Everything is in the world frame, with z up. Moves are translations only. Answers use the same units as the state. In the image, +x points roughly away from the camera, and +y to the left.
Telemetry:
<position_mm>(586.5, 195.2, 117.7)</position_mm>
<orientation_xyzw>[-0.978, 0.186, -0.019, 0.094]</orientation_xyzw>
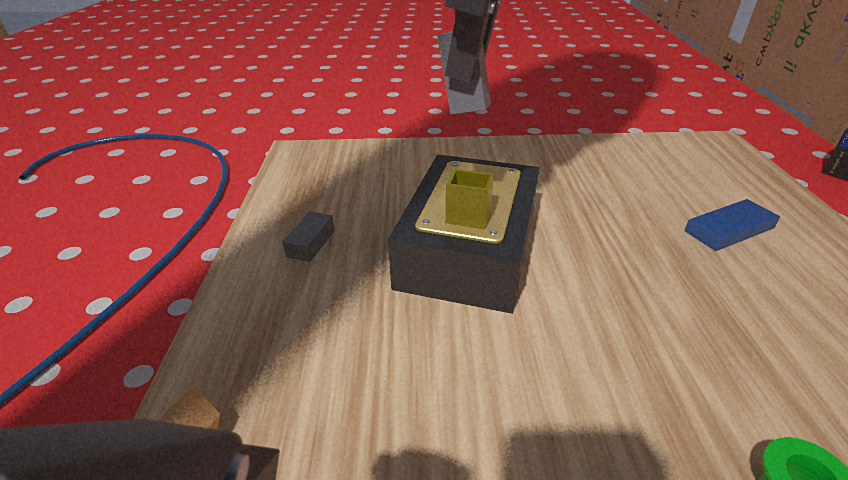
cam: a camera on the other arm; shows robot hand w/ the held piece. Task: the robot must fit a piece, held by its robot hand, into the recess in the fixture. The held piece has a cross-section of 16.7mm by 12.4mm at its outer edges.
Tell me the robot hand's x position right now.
586.5 mm
